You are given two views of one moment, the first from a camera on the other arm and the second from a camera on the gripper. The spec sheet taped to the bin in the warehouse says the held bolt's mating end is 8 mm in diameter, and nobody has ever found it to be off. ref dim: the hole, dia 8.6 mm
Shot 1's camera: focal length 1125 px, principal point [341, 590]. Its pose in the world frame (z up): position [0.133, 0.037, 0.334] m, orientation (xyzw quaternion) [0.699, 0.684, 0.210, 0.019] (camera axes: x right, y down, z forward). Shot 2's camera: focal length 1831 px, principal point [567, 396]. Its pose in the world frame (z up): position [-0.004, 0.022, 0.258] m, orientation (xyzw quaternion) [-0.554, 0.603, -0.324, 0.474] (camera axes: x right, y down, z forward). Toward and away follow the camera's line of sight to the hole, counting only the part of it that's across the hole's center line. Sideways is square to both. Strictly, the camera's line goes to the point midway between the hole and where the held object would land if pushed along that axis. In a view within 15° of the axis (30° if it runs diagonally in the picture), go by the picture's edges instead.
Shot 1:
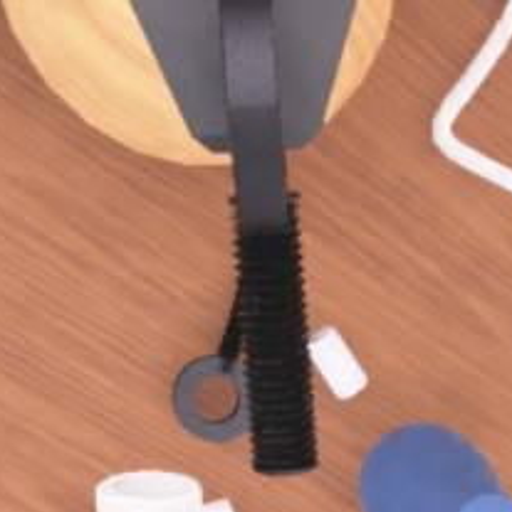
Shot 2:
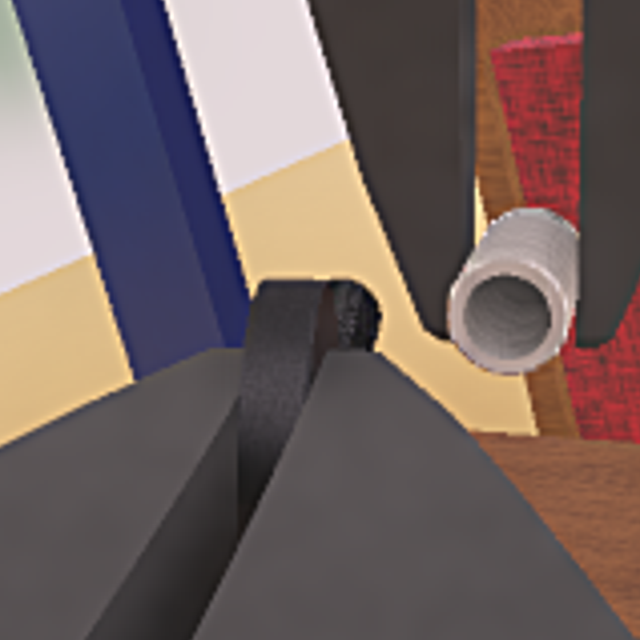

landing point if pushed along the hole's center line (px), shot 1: [284, 490]
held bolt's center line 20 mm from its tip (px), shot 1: [271, 290]
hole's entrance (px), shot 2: [507, 317]
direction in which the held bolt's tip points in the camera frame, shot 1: [0.06, 0.92, 0.38]
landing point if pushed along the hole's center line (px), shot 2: [347, 308]
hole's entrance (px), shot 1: [149, 485]
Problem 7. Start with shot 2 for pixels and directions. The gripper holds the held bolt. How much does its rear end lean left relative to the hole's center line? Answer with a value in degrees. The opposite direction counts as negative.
-5
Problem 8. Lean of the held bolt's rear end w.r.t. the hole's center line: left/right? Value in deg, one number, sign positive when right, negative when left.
+5
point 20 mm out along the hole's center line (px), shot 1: [145, 310]
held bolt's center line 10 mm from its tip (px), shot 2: [331, 343]
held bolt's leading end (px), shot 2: [341, 315]
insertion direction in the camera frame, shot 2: [0.08, -0.30, 0.95]
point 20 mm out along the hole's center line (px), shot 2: [482, 376]
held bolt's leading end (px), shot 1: [285, 467]
